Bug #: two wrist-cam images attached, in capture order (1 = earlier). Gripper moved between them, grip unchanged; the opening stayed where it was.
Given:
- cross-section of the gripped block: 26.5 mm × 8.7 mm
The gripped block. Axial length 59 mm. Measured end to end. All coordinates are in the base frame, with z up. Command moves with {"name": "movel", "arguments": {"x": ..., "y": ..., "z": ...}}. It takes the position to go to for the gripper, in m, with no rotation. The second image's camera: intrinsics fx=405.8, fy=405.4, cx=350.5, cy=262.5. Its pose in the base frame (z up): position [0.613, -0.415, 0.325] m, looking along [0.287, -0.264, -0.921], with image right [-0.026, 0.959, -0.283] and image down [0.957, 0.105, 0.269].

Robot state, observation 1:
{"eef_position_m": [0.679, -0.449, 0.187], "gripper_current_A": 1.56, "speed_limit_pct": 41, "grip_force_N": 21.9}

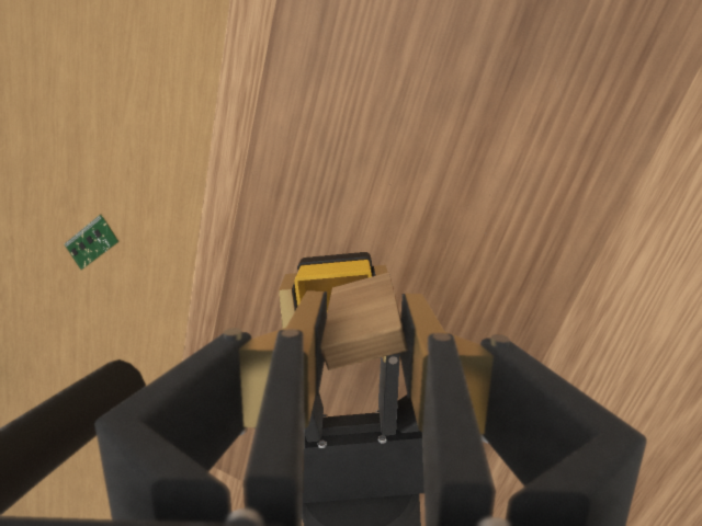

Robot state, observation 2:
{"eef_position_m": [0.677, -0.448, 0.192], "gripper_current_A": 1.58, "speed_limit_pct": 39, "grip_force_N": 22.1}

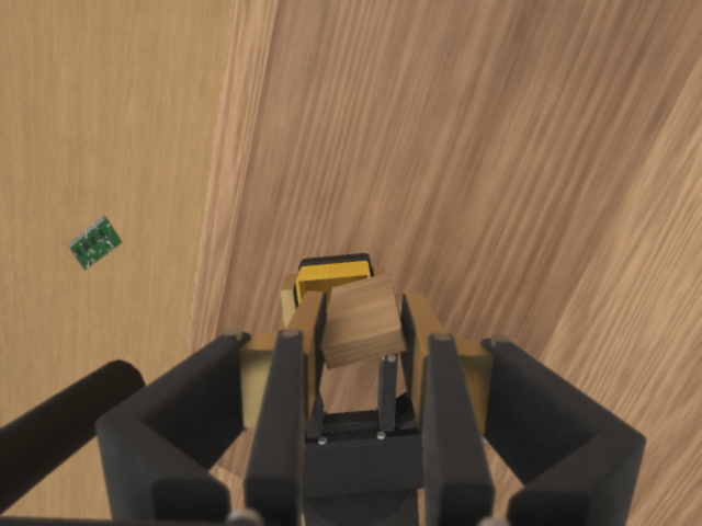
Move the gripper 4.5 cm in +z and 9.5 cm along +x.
{"name": "movel", "arguments": {"x": 0.772, "y": -0.448, "z": 0.237}}

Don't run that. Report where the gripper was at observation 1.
[0.679, -0.449, 0.187]
